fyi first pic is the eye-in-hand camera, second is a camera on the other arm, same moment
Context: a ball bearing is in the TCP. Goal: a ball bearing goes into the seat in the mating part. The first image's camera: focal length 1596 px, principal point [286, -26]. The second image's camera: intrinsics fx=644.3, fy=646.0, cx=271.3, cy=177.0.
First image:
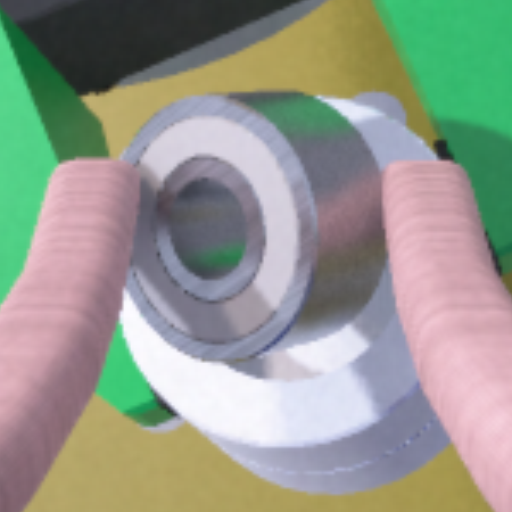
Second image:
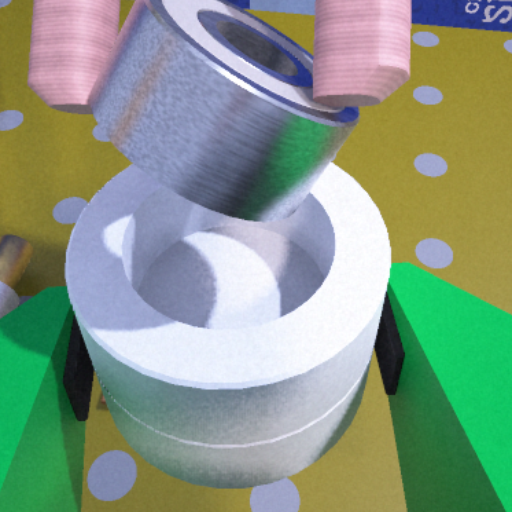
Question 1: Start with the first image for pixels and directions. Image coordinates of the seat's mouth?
[289, 261]
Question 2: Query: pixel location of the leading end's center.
[284, 215]
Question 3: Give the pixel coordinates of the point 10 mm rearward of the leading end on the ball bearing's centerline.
[213, 228]
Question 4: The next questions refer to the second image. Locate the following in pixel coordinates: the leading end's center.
[200, 142]
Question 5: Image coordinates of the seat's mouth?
[229, 238]
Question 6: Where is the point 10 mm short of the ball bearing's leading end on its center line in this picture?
[253, 55]
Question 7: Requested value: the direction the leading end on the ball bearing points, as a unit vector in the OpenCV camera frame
[-0.51, 0.76, 0.39]
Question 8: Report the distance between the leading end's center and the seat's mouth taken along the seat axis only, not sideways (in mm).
13.0 mm
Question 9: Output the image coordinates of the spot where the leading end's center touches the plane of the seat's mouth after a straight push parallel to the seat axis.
[209, 232]
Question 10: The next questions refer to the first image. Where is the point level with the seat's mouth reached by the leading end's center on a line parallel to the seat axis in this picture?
[314, 261]
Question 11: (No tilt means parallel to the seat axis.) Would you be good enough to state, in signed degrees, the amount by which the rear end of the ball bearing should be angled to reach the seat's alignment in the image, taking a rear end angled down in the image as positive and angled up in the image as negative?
-22°
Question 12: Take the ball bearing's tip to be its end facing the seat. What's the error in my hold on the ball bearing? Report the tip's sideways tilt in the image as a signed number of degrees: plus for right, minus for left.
25°
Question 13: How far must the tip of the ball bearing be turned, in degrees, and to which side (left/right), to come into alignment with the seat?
25 degrees, left
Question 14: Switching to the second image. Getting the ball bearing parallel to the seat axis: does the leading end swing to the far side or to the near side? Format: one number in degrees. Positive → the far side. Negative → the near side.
+13
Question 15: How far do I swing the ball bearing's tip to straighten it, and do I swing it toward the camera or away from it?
13°, away from the camera
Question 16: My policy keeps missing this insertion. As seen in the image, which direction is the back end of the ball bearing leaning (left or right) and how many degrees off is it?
Right, 32 degrees
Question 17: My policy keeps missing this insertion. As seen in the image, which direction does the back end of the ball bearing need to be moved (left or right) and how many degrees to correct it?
Left, 32 degrees
